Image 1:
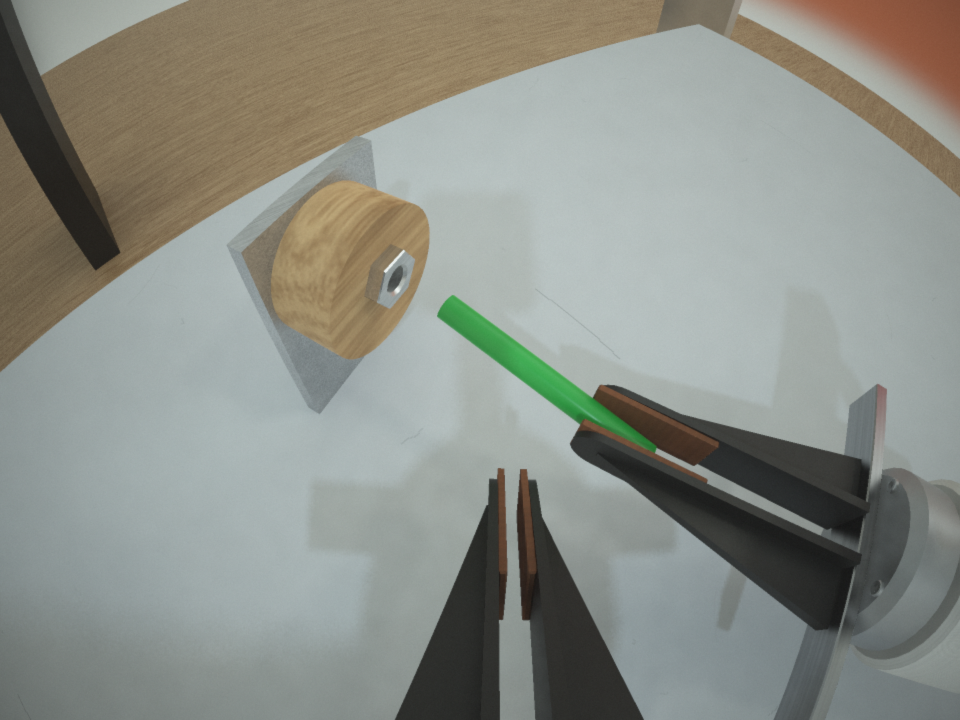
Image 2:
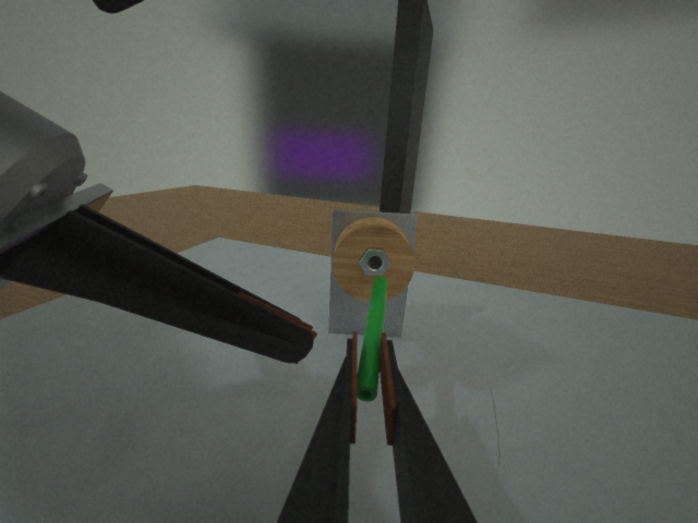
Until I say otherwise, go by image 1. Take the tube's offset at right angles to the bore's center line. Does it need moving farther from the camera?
No.

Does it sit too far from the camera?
Yes.

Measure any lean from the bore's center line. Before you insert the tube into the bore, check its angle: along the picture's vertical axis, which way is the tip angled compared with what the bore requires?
Up

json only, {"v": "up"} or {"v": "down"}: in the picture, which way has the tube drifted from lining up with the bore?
{"v": "down"}

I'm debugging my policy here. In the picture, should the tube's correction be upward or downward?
Upward

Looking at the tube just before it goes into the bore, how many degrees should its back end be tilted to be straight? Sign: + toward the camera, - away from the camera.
+3°

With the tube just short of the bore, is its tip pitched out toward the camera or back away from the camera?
Out toward the camera
